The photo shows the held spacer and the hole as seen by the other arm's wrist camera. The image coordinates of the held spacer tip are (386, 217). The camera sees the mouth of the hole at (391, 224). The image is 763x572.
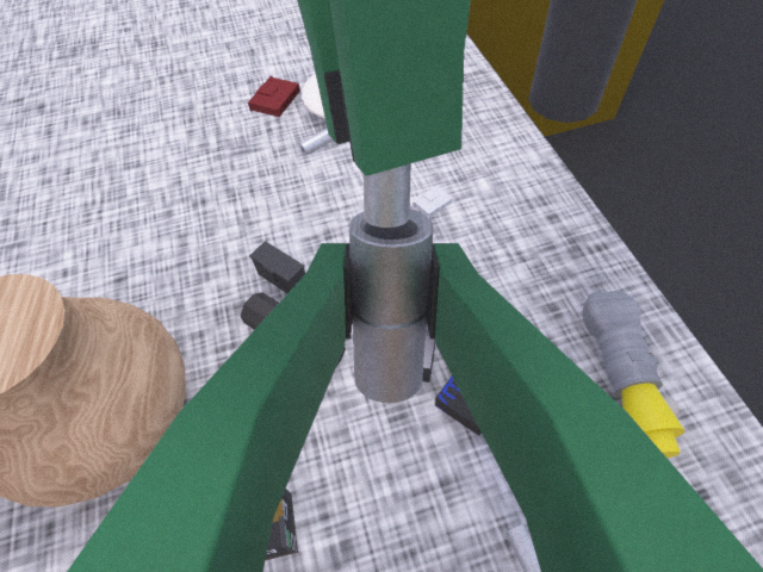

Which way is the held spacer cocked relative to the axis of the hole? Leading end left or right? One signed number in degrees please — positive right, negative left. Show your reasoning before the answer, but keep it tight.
Leading end at (386, 217)
10 mm back along its center line: (386, 177)
If it were straight, that would be at (387, 177)
The difference has a component of 0.4 px left
At about 4.41 px/mm, that's 0.4 / 4.41 = 0.1 mm
Its back end leans asin(0.1 / 10) = 1° that way, so its leading end points right
Answer: +1
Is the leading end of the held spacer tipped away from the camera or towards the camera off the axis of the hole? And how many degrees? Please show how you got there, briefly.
If it were straight, the held spacer would be seen about 63° from end-on
It's seen about 64° from end-on
Its back end leans 64 - 63 = 1° away from the camera, so its leading end points towards the camera
Answer: 1° towards
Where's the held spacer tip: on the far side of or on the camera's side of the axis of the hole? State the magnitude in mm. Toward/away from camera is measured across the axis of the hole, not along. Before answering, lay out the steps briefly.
Leading end at (386, 217), hole at (391, 224)
Gap along the axis ≈ 2.7 mm
Pushed straight in, it lands at (386, 227)
Its miss has a component of 3.0 px towards the camera
Scale that way ≈ 1.94 px/mm
Offset = 3.0 / 1.94 = 1.5 mm
Answer: 1.5 mm to the camera's side
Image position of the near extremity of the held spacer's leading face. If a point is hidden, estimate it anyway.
(386, 227)
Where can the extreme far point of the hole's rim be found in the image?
(391, 212)
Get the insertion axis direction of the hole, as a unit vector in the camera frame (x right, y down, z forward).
[0.00, 0.82, 0.58]
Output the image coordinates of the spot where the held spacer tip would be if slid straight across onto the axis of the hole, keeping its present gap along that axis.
(391, 214)
